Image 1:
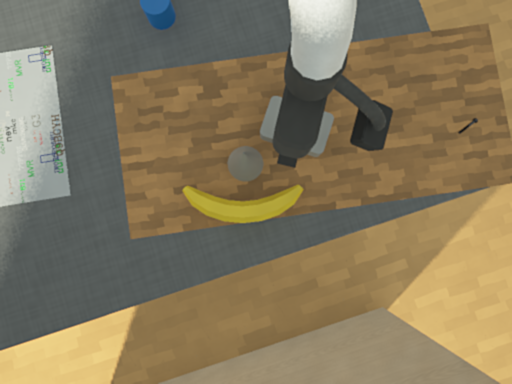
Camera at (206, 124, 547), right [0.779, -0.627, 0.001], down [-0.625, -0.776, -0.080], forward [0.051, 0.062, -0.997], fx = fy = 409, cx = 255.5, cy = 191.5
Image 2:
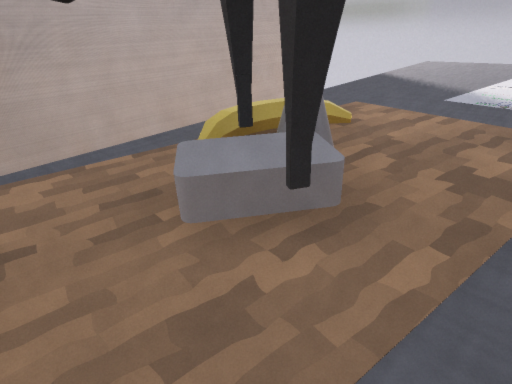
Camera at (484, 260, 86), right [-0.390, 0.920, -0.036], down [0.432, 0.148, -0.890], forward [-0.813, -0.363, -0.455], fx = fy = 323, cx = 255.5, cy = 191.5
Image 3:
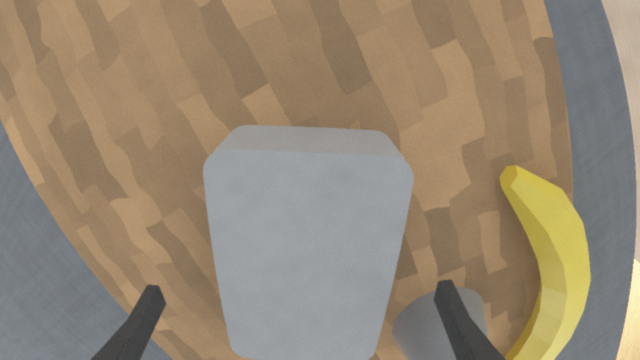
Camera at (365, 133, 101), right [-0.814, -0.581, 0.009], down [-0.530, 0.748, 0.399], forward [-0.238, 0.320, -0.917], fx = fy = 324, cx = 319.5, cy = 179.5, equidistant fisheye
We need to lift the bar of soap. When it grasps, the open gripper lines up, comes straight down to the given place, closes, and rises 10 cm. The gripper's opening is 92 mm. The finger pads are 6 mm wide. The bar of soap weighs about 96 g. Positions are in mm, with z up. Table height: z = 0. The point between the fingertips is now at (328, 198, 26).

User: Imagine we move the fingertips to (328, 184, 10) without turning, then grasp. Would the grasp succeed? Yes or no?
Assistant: Yes
